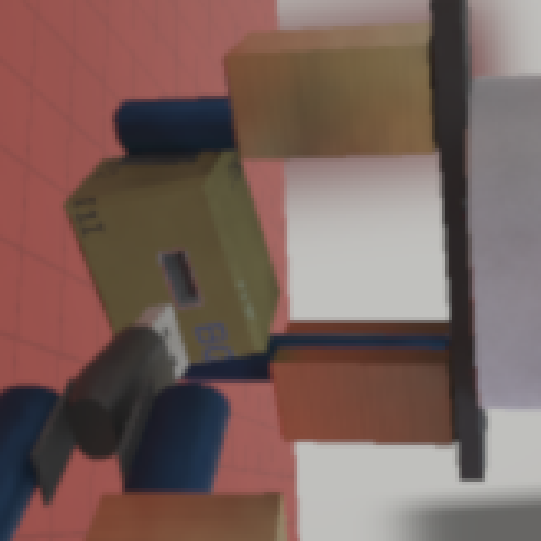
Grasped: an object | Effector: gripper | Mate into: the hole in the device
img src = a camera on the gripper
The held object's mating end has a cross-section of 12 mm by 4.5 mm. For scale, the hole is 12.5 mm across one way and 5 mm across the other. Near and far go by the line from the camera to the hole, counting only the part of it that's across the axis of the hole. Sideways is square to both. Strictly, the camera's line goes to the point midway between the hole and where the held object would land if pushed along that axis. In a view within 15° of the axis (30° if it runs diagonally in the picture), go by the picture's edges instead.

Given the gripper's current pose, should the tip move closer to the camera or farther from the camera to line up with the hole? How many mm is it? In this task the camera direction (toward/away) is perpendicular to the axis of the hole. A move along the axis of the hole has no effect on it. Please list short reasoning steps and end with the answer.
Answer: Tip at [168, 336], hole at [180, 279]
Gap along the axis ≈ 24.4 mm
Pushed straight in, it lands at [198, 272]
Its miss has a component of 13.3 px closer to the camera
Scale that way ≈ 4.23 px/mm
Offset = 13.3 / 4.23 = 3.1 mm
So: 3.1 mm farther
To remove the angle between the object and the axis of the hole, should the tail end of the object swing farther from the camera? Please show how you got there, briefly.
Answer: If it were straight, the object would be seen about 35° from end-on
It's seen about 29° from end-on
Its tail end leans 35 - 29 = 6° closer to the camera, so its tip points farther from the camera
So: Yes
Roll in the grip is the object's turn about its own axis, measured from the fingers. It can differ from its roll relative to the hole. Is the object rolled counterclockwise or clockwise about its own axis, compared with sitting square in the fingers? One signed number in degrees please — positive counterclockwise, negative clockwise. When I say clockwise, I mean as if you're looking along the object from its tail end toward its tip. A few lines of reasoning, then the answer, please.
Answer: Across its tip, its midline runs from [159, 305] to [177, 366]
Square in the fingers, that would run from [166, 304] to [171, 367]
So it's rolled about 11° counterclockwise
So: 11
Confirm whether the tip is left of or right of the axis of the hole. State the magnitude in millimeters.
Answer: 2.6 mm right
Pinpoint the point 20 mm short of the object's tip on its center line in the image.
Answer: [128, 385]
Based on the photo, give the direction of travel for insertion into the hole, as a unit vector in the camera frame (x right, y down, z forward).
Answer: [0.05, -0.39, 0.92]
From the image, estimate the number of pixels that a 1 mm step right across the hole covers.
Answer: 4.9
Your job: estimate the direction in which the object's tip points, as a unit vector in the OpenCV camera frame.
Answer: [0.11, -0.23, 0.97]
